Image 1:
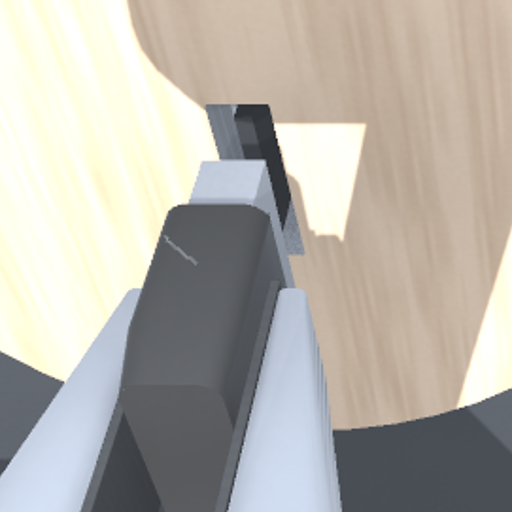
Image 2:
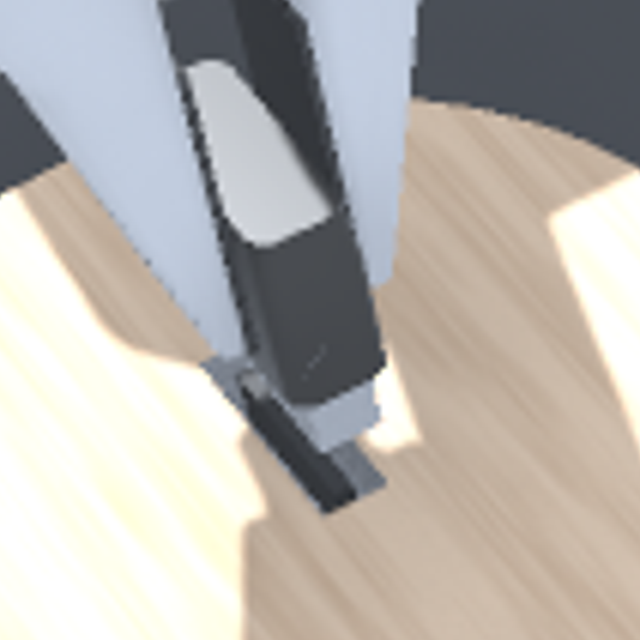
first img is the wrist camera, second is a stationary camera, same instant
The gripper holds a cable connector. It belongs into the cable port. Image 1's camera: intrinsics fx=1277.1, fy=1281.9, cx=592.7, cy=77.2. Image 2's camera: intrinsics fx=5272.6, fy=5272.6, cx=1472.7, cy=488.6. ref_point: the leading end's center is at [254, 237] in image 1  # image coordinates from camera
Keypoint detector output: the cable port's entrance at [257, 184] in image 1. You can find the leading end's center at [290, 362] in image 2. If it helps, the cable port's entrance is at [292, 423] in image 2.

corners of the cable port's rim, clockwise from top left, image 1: [203, 104], [268, 104], [305, 255], [247, 255]
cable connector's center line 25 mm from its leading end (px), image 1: [200, 440]
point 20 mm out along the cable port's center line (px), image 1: [218, 328]
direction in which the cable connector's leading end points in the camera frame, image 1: [0.00, -0.66, 0.75]
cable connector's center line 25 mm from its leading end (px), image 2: [242, 170]
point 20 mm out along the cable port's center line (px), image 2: [254, 274]
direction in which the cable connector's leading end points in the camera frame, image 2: [0.00, 0.66, 0.75]
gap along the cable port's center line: 7.7 mm
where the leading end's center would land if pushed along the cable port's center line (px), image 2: [304, 418]
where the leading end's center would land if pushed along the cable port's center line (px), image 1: [268, 185]
